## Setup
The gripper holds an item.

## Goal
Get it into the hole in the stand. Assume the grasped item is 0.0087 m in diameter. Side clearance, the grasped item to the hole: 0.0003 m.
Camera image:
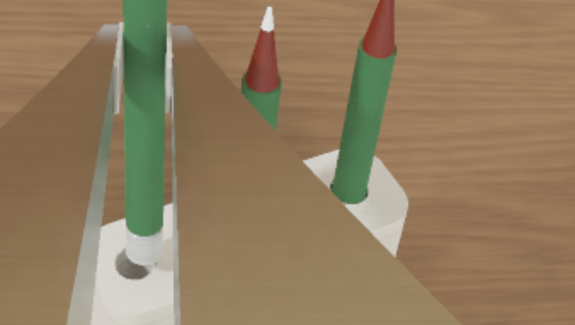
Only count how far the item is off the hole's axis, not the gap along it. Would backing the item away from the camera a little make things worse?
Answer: No
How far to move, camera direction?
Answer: 0.9 mm away from the camera.
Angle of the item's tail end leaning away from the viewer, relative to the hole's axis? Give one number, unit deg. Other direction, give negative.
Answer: 5
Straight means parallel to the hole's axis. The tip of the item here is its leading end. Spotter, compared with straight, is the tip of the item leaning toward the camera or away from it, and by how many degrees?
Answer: Toward the camera, 5°
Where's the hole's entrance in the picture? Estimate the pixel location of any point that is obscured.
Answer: [135, 262]
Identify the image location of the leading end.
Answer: [144, 253]
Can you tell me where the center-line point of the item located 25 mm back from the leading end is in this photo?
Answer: [144, 174]
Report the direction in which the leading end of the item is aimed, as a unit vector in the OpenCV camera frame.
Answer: [-0.02, 0.86, 0.52]
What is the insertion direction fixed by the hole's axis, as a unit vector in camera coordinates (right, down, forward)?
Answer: [-0.03, 0.80, 0.59]
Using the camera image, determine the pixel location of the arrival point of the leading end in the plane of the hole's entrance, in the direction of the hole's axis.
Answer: [144, 265]
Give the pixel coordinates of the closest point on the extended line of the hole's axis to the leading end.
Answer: [134, 250]
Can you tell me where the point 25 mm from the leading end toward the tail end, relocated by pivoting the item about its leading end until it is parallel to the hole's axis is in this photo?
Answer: [144, 182]
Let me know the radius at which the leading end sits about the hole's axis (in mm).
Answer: 2.4 mm
